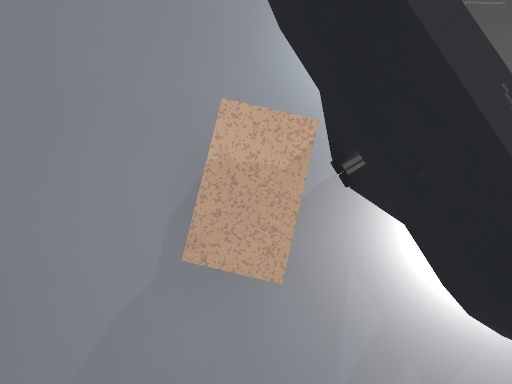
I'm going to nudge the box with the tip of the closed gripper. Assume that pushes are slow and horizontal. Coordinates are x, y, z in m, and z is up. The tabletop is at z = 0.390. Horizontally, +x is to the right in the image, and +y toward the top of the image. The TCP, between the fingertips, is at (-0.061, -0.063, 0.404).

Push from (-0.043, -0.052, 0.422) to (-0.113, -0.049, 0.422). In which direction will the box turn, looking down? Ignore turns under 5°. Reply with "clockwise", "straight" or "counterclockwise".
counterclockwise
